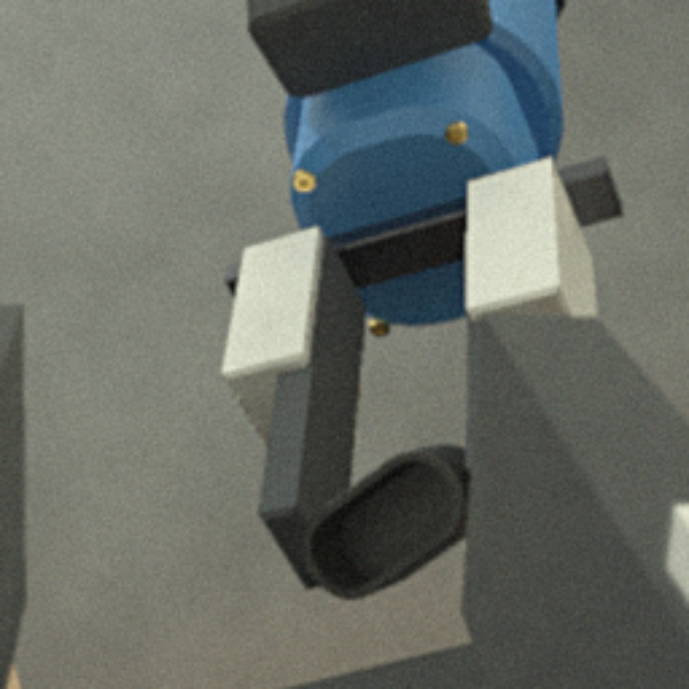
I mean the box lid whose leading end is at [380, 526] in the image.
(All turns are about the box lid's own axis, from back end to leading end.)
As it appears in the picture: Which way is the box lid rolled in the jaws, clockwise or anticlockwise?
Anticlockwise
